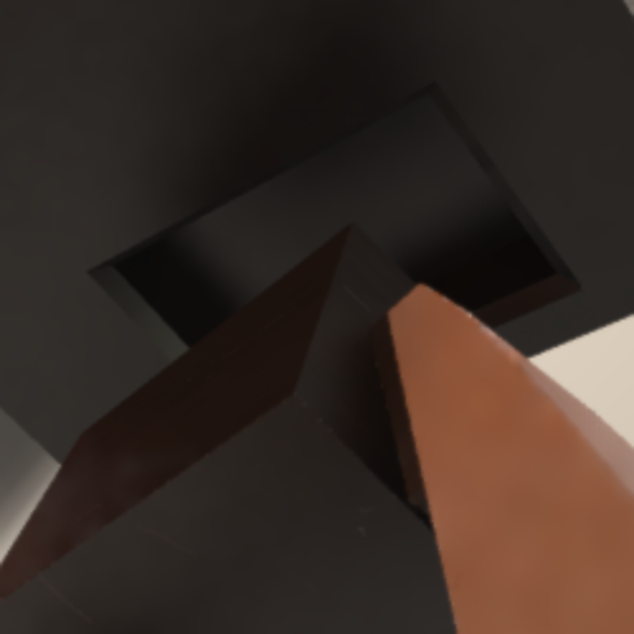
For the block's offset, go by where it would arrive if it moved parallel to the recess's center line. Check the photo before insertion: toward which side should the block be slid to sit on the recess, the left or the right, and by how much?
The right, 2.7 mm
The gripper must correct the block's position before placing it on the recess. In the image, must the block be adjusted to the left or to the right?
To the right
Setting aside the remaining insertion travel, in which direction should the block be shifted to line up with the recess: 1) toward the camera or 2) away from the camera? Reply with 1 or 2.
1
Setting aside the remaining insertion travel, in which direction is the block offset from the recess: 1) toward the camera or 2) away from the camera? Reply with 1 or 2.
2
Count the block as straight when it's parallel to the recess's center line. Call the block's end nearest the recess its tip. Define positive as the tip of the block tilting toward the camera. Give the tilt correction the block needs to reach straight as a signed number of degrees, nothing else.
7
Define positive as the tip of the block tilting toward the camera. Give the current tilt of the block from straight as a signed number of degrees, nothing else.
-7
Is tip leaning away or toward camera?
away
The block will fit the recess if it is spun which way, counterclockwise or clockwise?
clockwise
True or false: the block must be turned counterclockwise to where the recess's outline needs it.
False
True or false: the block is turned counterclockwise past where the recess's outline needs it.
True
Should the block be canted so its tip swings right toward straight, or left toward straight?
Left
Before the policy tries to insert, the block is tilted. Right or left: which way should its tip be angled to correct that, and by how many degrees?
Left, 9 degrees
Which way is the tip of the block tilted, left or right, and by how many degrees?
Right, 9 degrees
